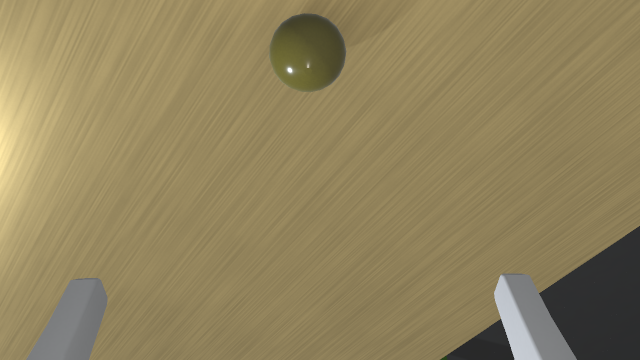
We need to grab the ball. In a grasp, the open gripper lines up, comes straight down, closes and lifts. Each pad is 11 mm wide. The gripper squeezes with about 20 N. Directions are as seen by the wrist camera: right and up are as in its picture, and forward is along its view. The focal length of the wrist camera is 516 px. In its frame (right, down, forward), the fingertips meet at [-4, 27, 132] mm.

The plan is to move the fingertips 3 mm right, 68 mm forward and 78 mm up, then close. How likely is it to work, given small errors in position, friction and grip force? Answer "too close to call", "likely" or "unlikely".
too close to call
